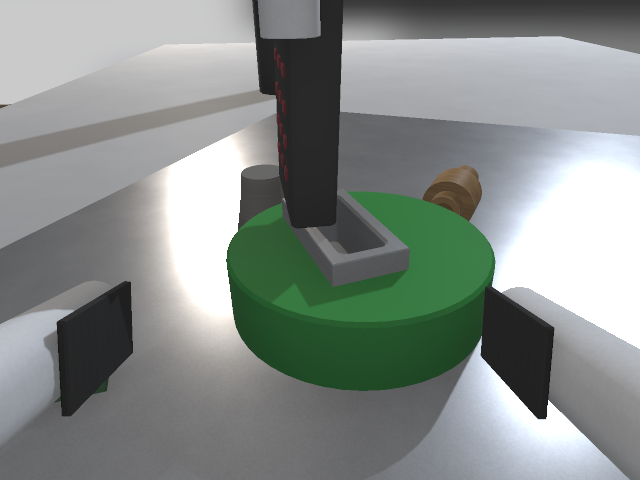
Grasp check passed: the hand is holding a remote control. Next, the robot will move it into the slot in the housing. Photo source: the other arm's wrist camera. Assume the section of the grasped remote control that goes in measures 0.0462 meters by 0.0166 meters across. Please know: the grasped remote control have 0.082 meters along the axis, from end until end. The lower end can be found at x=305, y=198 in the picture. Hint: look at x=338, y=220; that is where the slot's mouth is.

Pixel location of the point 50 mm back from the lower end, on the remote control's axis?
x=304, y=70
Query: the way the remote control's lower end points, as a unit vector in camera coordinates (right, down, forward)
[-0.01, 0.85, 0.53]
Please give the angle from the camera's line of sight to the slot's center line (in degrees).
64 deg
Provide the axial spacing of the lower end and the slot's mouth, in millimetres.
4.5 mm
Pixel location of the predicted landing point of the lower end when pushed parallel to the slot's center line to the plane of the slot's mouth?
x=305, y=208
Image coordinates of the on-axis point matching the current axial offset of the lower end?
x=338, y=209
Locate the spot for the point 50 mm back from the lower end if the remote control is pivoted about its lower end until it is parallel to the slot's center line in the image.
x=300, y=68
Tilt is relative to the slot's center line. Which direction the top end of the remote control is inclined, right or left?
It is inclined to the right.
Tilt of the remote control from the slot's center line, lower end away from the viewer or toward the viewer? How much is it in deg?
away, 4 deg
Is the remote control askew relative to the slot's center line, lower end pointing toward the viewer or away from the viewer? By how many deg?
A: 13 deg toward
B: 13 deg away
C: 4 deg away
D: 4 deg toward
C
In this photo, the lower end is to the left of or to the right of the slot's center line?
left
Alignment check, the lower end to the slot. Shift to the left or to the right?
right
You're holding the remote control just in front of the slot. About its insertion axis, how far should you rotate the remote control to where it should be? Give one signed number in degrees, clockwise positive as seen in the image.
-10°
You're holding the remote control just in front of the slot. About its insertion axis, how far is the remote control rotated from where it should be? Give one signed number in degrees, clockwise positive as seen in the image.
+10°
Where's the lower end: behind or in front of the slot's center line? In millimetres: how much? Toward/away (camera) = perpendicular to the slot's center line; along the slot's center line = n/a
behind, 11.9 mm
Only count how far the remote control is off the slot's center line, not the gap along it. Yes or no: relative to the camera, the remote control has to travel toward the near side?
Yes
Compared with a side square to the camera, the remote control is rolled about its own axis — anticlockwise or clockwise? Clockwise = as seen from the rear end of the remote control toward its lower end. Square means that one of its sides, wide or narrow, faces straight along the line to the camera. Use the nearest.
anticlockwise
